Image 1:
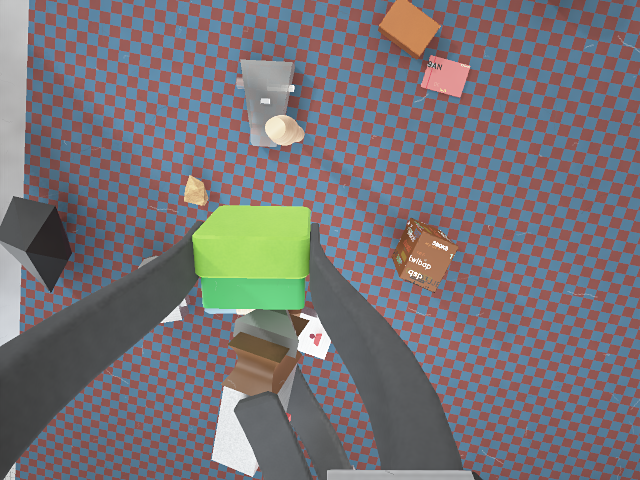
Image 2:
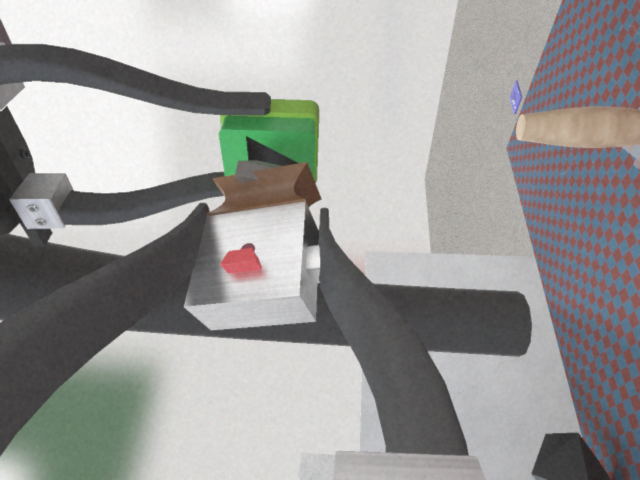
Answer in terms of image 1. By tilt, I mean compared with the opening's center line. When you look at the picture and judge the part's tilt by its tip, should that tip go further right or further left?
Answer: The tip should go further left.

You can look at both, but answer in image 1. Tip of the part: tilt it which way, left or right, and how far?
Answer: 10.8° to the left

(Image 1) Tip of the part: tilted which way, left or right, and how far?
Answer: 10.8° to the right

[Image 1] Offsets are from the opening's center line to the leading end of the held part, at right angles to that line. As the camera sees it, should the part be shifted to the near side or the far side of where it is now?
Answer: the near side

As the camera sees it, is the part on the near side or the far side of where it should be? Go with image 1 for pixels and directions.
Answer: the far side

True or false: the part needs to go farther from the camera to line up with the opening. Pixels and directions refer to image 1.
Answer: False

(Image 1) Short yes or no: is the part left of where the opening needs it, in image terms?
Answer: No

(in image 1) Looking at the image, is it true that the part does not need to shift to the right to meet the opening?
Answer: Yes

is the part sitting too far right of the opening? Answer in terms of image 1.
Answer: yes
